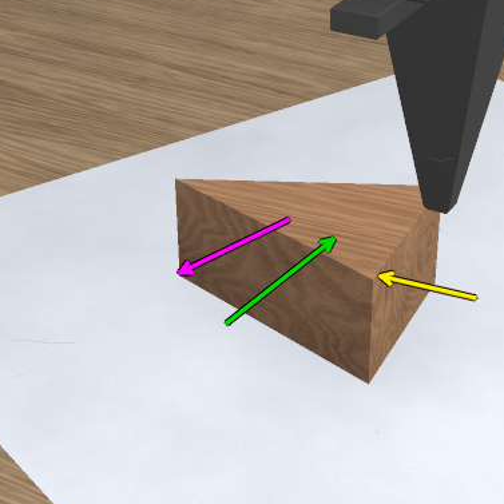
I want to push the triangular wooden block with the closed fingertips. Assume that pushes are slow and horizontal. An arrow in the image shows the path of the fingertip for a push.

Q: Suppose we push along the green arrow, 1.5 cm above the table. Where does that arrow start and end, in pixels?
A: From [227, 322] to [332, 239]

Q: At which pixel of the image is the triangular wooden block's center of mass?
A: [327, 262]

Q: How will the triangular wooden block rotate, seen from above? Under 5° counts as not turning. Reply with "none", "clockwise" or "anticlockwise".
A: clockwise
